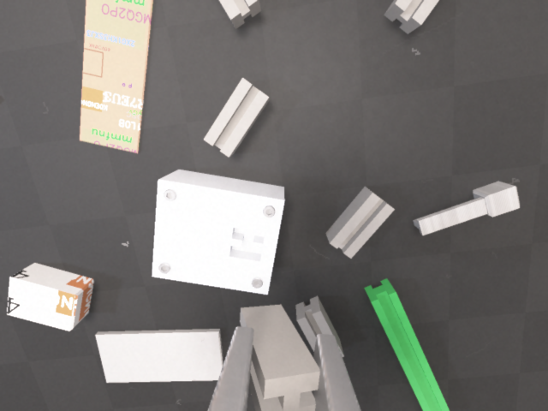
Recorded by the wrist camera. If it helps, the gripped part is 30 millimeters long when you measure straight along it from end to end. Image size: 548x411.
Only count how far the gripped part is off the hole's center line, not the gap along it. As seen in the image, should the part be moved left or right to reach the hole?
Left

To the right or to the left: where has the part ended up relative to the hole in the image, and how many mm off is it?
To the right, 10.0 mm

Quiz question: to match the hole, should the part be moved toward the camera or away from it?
Toward it

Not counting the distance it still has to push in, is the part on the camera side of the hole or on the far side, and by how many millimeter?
On the far side, 9.6 mm.

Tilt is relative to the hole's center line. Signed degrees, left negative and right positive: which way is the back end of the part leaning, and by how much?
+16°

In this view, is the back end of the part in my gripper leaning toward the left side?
No

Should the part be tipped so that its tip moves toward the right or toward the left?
Its tip should move toward the right.

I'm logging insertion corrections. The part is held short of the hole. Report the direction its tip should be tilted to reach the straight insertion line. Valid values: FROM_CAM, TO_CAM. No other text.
TO_CAM

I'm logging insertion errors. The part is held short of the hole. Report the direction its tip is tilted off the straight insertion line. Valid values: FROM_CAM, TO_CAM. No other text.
FROM_CAM

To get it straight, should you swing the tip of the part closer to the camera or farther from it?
closer

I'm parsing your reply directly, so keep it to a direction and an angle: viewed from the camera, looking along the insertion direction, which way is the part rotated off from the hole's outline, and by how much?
counterclockwise 5°

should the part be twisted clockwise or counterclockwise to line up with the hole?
clockwise
